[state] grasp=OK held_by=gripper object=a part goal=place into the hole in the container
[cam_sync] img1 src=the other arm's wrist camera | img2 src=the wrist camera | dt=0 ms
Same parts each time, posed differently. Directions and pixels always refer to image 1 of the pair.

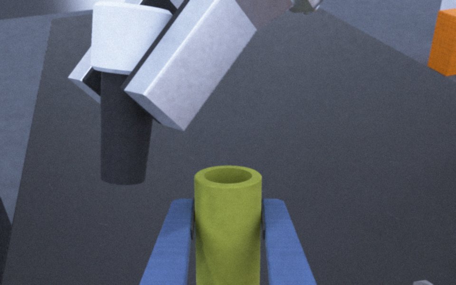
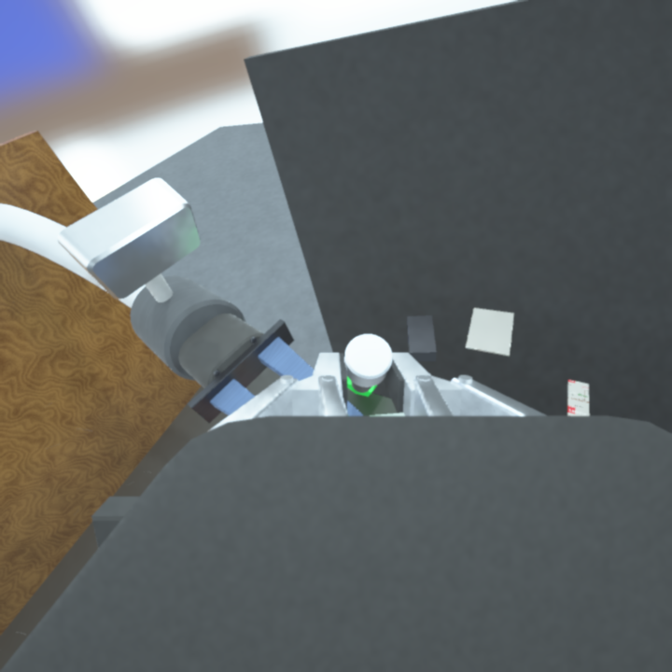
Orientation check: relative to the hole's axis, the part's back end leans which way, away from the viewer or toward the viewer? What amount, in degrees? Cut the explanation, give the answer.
Away, 3 degrees
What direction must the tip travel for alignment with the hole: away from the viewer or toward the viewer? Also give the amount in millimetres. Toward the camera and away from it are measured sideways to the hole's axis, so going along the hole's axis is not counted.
Away, 12.4 mm
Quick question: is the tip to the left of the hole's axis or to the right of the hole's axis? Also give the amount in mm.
Left, 30.5 mm
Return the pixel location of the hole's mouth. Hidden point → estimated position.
x=228, y=175
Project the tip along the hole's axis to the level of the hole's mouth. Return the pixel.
x=124, y=193
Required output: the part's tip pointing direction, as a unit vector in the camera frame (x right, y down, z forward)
[-0.11, 0.98, 0.19]
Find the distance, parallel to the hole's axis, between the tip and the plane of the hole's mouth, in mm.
4.5 mm

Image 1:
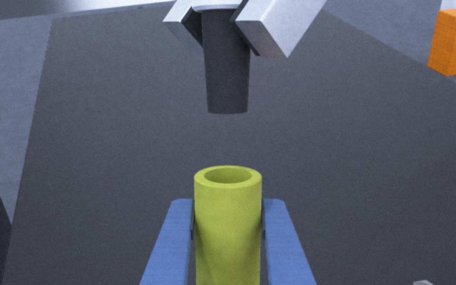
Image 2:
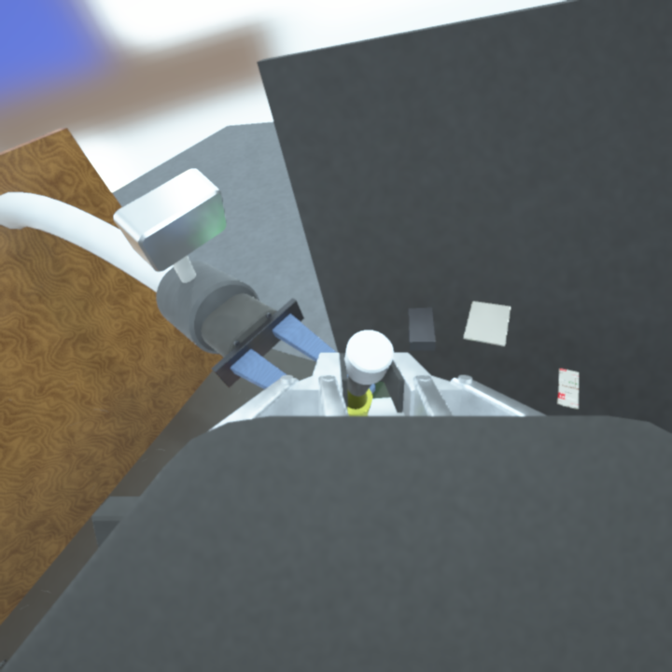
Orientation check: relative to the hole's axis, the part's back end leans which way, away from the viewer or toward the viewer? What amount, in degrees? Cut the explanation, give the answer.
Away, 3 degrees
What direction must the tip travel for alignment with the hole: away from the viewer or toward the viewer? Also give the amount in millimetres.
Toward, 0.2 mm
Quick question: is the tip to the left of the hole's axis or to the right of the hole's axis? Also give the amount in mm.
Left, 0.1 mm
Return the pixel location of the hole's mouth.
x=228, y=175
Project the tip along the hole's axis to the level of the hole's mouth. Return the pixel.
x=227, y=175
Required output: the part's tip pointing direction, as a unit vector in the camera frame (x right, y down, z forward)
[0.01, 0.98, 0.20]
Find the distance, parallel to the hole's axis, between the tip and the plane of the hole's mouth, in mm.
20.2 mm

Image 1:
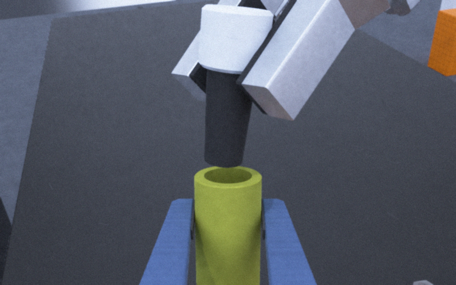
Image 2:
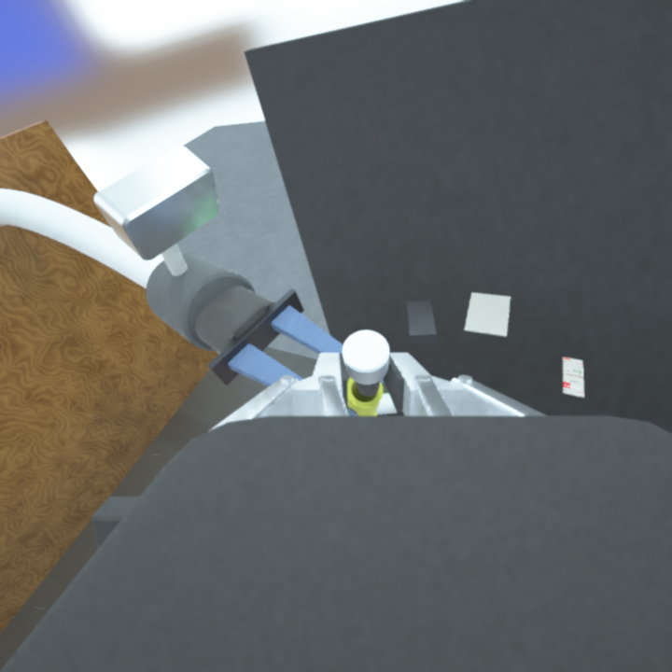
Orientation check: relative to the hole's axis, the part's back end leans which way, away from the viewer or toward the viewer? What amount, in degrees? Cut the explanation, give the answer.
Toward, 5 degrees
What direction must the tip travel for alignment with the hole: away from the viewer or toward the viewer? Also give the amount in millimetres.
Toward, 1.1 mm
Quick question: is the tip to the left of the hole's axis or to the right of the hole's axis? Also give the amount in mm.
Left, 1.5 mm
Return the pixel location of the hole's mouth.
x=228, y=175
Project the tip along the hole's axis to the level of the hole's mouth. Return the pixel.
x=223, y=174
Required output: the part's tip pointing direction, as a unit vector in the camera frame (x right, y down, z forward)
[-0.09, 0.94, 0.34]
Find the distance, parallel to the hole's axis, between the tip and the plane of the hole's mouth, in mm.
4.6 mm

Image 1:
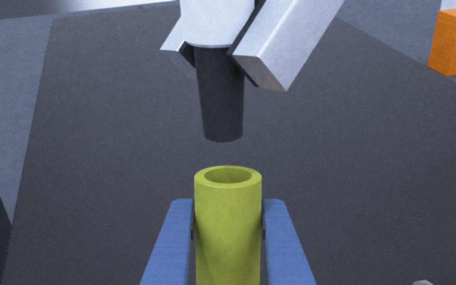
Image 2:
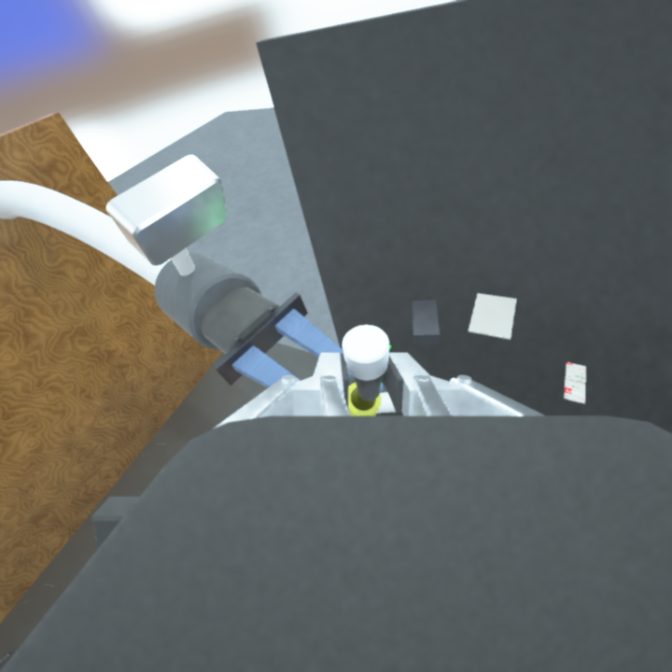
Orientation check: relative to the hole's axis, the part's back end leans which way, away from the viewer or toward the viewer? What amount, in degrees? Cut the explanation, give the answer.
Toward, 12 degrees
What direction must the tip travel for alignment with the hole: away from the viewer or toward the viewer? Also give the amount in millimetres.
Toward, 1.5 mm
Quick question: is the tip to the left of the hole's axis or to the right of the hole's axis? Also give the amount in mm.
Left, 1.4 mm
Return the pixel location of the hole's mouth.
x=228, y=175
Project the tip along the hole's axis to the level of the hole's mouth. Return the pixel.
x=223, y=173
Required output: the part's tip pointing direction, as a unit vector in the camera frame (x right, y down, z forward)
[0.04, 0.90, 0.44]
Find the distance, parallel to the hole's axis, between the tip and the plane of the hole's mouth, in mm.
13.0 mm
